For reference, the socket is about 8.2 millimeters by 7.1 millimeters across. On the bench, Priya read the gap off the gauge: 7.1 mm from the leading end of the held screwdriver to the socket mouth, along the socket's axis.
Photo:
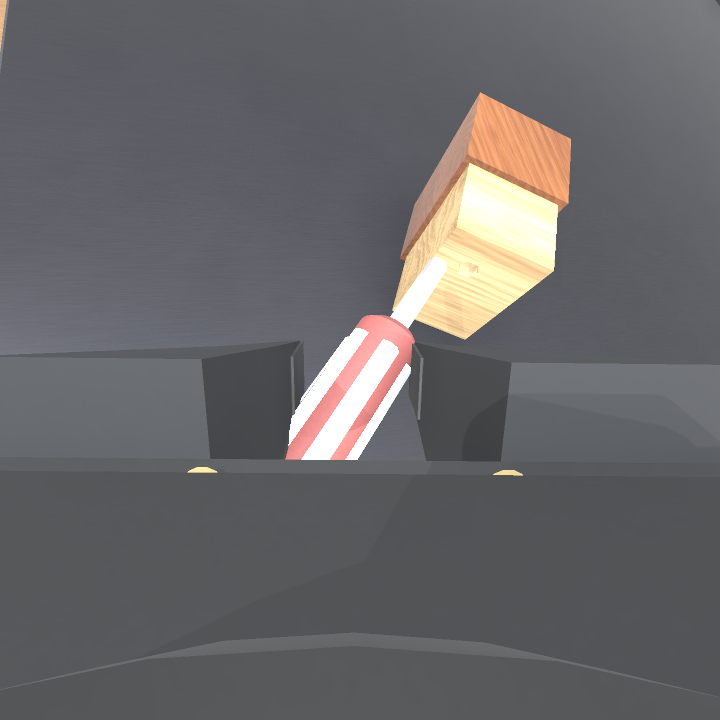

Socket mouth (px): [467, 269]
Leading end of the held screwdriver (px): [438, 263]
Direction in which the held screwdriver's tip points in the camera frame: [0.52, -0.76, 0.39]
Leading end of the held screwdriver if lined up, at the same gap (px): [465, 283]
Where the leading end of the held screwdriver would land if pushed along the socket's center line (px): [442, 249]
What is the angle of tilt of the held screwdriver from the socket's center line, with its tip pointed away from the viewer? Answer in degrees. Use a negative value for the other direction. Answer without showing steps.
2
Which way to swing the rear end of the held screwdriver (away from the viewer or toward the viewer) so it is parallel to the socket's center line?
Away
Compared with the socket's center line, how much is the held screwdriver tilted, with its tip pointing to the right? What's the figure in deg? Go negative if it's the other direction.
17
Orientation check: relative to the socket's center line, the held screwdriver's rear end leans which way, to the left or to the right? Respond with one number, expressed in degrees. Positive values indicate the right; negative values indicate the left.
-17
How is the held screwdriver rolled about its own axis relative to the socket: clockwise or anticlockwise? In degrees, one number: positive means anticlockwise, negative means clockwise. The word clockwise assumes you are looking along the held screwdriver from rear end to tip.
16
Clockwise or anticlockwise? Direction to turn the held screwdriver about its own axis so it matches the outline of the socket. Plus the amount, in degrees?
16° clockwise
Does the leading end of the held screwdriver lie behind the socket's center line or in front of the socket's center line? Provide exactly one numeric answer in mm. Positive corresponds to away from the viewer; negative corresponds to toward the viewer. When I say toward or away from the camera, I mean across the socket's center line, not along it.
-9
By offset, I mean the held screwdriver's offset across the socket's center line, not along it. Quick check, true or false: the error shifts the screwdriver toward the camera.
True
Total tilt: 17°
